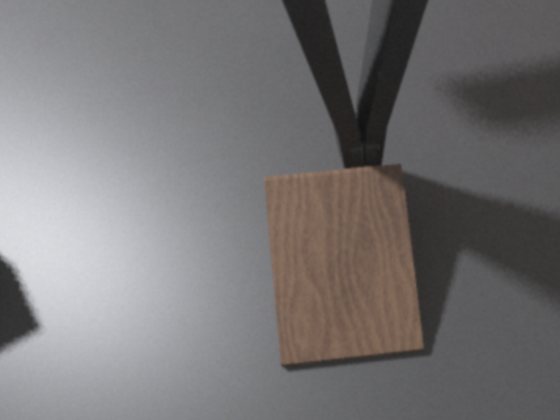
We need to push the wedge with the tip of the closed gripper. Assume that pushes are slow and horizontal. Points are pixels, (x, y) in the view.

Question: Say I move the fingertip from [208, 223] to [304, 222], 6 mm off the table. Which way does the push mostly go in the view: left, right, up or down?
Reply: right

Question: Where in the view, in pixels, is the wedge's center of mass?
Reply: [341, 248]

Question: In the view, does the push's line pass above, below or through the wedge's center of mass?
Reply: Above it

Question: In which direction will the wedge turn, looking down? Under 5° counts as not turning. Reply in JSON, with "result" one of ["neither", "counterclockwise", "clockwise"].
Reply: {"result": "clockwise"}
